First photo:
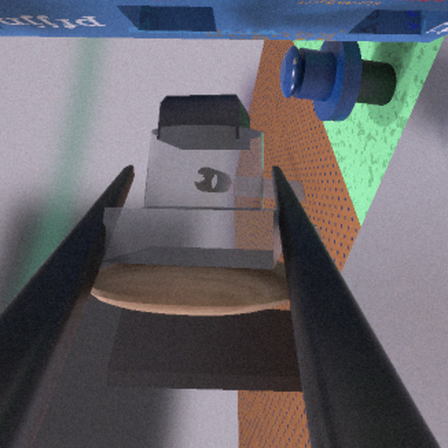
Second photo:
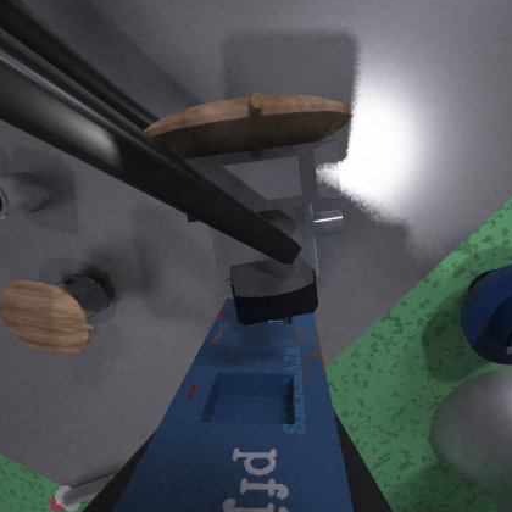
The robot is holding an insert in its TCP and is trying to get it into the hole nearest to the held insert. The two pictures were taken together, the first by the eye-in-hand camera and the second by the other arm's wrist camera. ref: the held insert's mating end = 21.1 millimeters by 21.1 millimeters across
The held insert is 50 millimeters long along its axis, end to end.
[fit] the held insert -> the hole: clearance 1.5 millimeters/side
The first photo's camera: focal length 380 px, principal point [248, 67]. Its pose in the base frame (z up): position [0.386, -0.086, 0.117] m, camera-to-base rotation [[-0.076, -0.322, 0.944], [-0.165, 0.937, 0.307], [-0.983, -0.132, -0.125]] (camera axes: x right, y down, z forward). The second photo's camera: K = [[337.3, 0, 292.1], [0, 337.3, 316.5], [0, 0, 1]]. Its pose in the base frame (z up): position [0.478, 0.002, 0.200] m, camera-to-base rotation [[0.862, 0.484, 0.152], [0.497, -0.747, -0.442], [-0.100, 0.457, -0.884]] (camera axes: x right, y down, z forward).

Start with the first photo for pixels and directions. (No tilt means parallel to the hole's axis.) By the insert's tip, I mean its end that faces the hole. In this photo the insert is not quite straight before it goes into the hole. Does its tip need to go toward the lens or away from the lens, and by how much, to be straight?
Toward the lens, 9°
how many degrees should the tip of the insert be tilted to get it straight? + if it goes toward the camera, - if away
+9°
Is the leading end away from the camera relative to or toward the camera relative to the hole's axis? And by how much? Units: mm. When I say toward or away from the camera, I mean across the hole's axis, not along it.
away, 4 mm
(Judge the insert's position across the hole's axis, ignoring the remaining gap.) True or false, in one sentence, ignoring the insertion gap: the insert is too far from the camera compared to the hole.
True, it is too far from the camera.
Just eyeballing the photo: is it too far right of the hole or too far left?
It's too far right.
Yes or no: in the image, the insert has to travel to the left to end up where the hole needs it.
Yes
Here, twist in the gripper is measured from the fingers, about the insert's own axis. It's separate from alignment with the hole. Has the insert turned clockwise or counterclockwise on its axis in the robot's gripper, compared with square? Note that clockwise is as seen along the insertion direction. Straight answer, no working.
counterclockwise
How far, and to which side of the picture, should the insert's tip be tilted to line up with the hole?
2° to the left
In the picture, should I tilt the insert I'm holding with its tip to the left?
Yes
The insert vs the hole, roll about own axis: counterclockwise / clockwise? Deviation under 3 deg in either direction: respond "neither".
counterclockwise
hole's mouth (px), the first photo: [171, 19]
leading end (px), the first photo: [209, 103]
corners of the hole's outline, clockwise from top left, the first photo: [115, 5], [212, 6], [216, 31], [139, 30]
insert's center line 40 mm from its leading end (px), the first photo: [201, 258]
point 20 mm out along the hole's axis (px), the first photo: [169, 90]
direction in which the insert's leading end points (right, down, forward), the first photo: [0.01, -0.94, 0.33]
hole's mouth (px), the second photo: [252, 395]
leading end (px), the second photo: [274, 307]
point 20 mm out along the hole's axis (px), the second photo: [251, 330]
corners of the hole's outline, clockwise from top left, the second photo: [217, 372], [293, 374], [295, 424], [198, 422]
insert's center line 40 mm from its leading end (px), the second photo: [249, 154]
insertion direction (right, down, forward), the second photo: [-0.04, 0.93, 0.37]
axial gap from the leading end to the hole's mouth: 23 mm
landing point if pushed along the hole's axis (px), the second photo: [273, 375]
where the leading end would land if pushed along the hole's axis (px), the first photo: [210, 25]
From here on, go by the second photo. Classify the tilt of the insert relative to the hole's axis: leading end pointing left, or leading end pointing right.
right
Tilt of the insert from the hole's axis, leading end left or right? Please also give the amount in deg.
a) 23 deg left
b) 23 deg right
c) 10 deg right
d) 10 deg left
c
